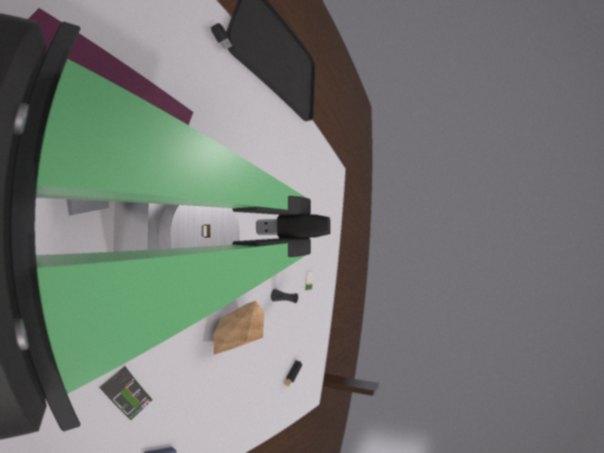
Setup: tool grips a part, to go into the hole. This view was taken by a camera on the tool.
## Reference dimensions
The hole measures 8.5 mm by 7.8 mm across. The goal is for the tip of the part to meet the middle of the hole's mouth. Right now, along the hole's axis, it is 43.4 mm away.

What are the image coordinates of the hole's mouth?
[205, 230]
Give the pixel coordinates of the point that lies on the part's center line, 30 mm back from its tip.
[317, 225]
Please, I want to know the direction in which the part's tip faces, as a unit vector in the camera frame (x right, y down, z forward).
[-0.97, 0.02, 0.24]
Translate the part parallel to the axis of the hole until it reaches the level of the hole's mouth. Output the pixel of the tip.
[203, 228]
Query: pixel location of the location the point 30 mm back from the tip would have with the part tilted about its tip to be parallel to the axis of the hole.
[312, 226]
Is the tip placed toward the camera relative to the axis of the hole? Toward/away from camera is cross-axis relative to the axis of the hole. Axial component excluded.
yes
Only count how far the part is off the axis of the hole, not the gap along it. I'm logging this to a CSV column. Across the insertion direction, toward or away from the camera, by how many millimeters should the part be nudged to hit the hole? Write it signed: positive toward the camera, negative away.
-2.1
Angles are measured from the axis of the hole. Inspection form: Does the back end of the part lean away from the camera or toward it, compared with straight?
The back end leans 14° away from the camera.
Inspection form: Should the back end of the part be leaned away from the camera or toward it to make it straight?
The back end should be leaned 14° toward the camera.
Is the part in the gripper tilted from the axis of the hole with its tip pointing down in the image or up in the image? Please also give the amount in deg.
0 degrees
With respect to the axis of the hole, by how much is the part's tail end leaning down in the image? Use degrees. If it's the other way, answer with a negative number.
0
